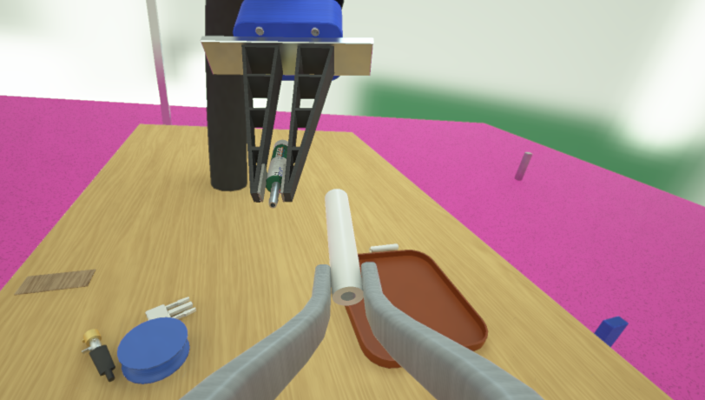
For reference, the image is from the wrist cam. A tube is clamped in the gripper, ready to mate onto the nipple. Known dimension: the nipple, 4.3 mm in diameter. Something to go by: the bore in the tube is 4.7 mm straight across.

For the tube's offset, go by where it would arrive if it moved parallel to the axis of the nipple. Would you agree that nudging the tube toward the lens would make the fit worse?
Yes
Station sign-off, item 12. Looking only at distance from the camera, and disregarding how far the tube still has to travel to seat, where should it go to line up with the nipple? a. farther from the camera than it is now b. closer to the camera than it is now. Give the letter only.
a
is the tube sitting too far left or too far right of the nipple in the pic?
too far right
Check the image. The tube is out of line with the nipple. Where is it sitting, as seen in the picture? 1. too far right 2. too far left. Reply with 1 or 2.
1
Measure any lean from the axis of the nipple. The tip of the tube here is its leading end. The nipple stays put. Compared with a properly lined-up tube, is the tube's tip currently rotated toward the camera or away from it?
The tip is rotated 7° toward the camera.
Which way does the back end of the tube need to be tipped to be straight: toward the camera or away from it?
The back end needs to be tipped toward the camera.
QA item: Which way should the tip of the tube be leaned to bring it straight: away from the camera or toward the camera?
The tip should be leaned 7° away from the camera.
